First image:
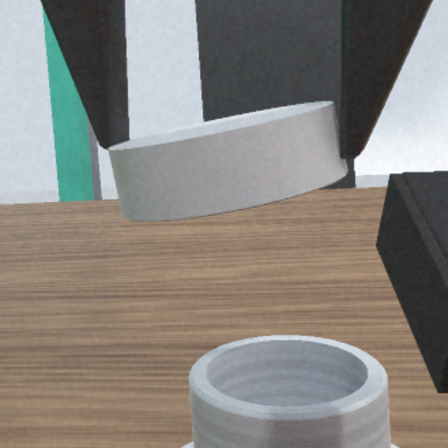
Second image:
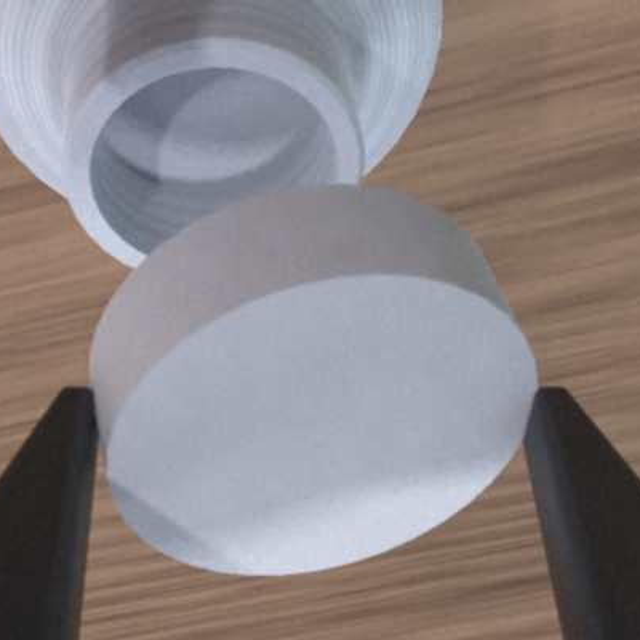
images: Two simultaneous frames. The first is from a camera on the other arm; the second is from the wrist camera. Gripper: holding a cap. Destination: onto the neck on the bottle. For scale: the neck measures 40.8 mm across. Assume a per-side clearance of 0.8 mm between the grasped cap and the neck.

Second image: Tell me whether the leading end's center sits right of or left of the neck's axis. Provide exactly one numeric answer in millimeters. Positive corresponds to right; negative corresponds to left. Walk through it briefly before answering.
Leading end at (294, 349), neck at (214, 175)
Gap along the axis ≈ 38.7 mm
Pushed straight on, it lands at (268, 142)
Its miss has a component of 57.1 px right
Scale that way ≈ 7.52 px/mm
Offset = 57.1 / 7.52 = 7.6 mm
So: 7.6
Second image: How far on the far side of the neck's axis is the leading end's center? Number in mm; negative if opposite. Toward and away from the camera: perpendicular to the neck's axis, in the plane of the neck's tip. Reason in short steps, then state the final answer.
The second image: leading end at (294, 349), neck at (214, 175)
The first image: leading end at (232, 192), neck at (285, 369)
Let g be the gap along the axis, d the offset away from the second image's camera, and s the offset to the right in the second image
s ≈ 7.6 mm
In the second image it looks 19.7 mm out along the axis: 0.61 g + 0.8 d - 0.03 s = 19.7
In the first image it looks 34.3 mm out along the axis: 0.92 g + 0.39 d + 0.06 s = 34.3
Solving: g = 38.8 mm, d = -4.6 mm
So: -4.6
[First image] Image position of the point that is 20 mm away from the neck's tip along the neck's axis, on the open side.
(279, 276)
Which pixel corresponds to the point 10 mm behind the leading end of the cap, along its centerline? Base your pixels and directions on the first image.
(222, 144)
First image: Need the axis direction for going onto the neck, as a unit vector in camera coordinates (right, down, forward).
[0.08, 0.99, 0.09]
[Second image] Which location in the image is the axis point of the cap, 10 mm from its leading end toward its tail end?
(316, 414)
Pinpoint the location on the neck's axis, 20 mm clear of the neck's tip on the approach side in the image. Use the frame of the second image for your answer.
(221, 275)
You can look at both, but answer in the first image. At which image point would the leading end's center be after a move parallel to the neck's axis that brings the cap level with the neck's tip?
(245, 376)
